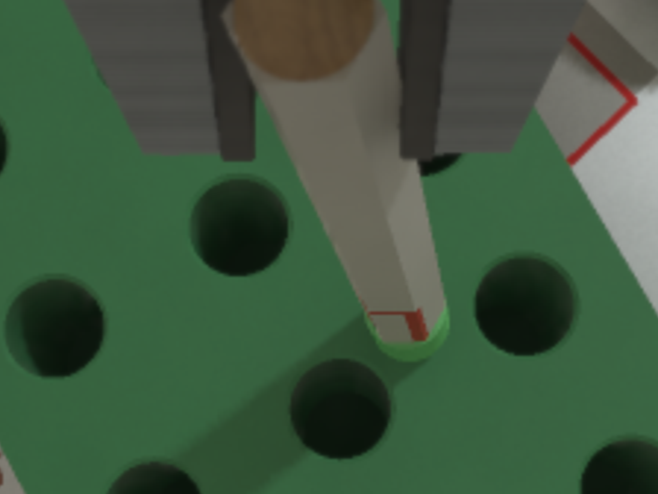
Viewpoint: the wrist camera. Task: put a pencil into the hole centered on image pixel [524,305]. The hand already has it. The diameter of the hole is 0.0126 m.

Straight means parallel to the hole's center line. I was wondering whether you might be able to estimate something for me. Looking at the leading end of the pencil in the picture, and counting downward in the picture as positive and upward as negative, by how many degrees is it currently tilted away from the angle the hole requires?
+2°
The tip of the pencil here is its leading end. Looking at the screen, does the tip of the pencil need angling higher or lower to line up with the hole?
Higher
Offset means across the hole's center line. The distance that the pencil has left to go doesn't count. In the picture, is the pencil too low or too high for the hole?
It's too low in the picture.
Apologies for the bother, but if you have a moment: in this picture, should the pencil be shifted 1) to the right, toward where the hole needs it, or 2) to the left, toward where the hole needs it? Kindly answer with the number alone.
1
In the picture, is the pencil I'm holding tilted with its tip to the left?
No
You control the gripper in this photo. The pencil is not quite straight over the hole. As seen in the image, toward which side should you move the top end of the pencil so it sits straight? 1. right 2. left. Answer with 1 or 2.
1
